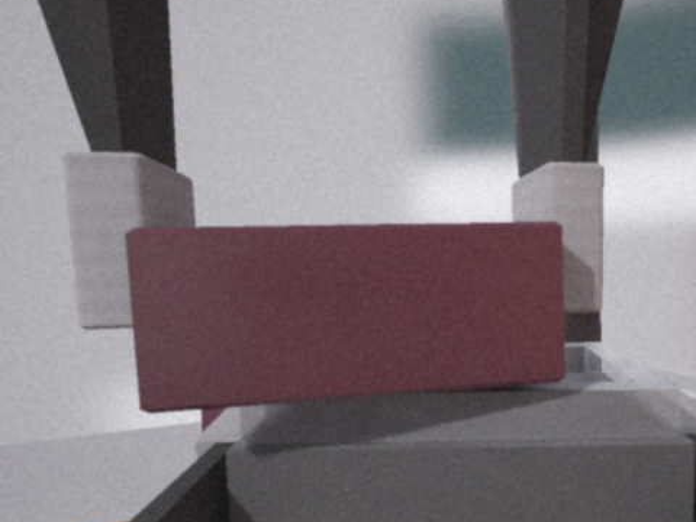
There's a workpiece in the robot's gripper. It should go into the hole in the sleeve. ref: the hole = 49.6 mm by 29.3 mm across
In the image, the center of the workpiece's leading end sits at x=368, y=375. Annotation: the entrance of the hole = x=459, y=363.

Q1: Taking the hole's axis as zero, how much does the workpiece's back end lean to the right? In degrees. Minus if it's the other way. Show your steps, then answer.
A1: Leading end at x=368, y=375
20 mm back along its center line: x=361, y=235
If it were straight, that would be at x=363, y=235
The difference has a component of 2.6 px to the left
At about 7.21 px/mm, that's 2.6 / 7.21 = 0.4 mm
Its back end leans asin(0.4 / 20) = 1° that way, so its leading end points to the right
=> -1
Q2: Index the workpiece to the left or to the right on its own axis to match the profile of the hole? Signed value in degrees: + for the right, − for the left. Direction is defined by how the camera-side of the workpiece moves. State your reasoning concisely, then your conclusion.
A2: Across its leading end, its midline runs from x=192, y=388 to x=525, y=364
Matched to the hole, that would run from x=205, y=381 to x=532, y=369
So it's rolled about 10° to the right
=> -10
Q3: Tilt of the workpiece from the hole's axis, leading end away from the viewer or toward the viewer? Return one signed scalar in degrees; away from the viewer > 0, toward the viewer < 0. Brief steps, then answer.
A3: If it were straight, the workpiece would be seen about 77° from end-on
It's seen about 79° from end-on
Its back end leans 79 - 77 = 2° away from the viewer, so its leading end points toward the viewer
=> -2
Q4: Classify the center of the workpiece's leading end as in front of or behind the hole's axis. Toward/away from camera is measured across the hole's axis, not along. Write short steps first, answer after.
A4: Leading end at x=368, y=375, hole at x=459, y=363
Gap along the axis ≈ 1.0 mm
Pushed straight in, it lands at x=368, y=382
Its miss has a component of 15.9 px toward the viewer
Scale that way ≈ 1.4 px/mm
Offset = 15.9 / 1.4 = 11.4 mm
=> in front
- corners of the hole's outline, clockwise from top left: x=283, y=387, x=334, y=350, x=584, y=346, x=636, y=381
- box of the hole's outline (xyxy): [283, 346, 636, 387]
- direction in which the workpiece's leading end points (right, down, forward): [0.04, 1.00, 0.07]
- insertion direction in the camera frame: [0.01, 0.99, 0.10]
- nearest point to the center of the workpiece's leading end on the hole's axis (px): x=459, y=357
